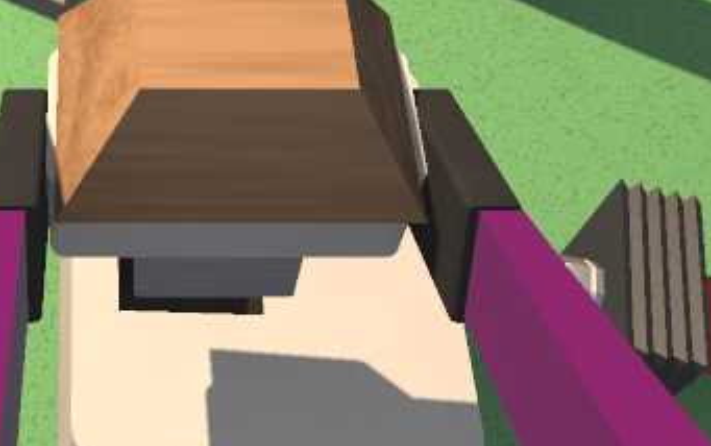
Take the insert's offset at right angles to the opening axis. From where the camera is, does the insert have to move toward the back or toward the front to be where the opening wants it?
back
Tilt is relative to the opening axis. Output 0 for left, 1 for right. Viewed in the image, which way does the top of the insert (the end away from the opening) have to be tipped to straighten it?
1
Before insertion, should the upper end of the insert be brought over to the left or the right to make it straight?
right
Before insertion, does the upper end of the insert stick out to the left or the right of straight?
left
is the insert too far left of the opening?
no
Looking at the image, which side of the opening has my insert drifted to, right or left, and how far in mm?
Right, 2.8 mm
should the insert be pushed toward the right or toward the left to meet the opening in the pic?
toward the left
